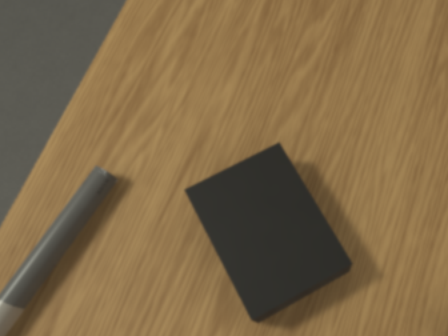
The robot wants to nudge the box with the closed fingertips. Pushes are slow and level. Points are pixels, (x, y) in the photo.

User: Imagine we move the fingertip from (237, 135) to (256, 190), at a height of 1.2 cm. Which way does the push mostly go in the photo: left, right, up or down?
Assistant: down

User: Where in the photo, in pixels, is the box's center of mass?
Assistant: (268, 231)

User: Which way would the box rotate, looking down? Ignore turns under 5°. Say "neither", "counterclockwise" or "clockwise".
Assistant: neither
